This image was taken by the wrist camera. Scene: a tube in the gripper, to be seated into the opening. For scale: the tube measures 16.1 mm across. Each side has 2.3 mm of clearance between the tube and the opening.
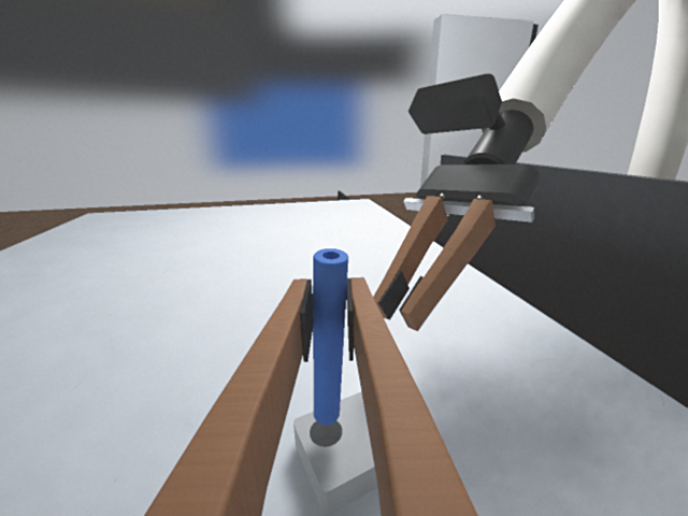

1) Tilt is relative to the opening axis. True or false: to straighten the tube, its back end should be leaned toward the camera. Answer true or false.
false
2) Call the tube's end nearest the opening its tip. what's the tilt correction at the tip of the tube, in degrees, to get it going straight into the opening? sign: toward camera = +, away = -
+6°
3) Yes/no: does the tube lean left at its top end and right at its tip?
no
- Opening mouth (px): (326, 431)
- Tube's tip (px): (326, 412)
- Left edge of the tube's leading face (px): (313, 413)
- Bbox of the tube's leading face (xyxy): [313, 401, 339, 425]
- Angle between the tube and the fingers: 83°
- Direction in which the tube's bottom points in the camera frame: [-0.04, 0.89, 0.46]
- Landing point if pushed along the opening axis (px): (327, 432)
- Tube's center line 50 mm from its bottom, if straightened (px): (323, 343)
